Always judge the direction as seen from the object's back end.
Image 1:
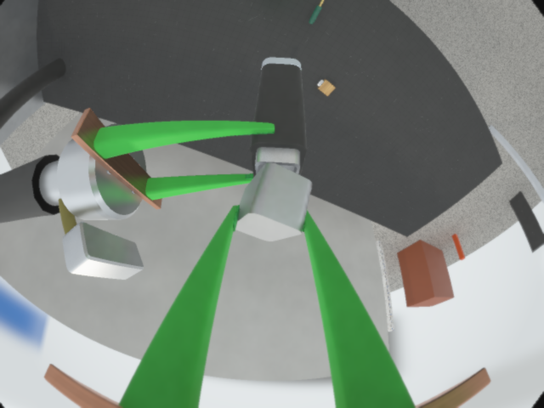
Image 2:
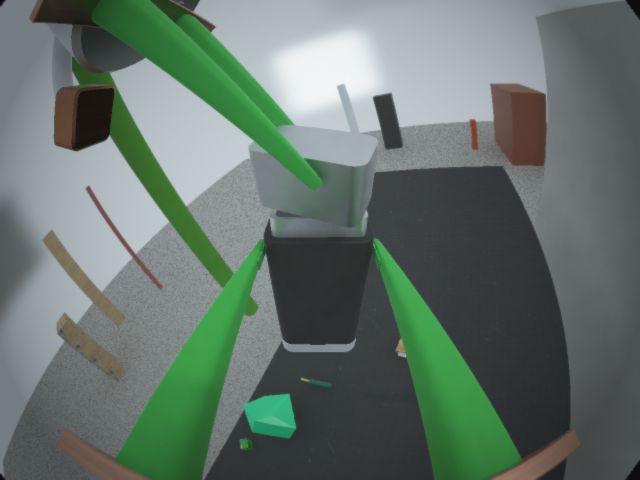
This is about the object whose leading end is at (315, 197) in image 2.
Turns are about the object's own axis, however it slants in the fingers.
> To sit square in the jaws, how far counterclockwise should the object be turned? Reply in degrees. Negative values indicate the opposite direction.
22
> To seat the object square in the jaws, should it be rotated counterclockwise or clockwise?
counterclockwise
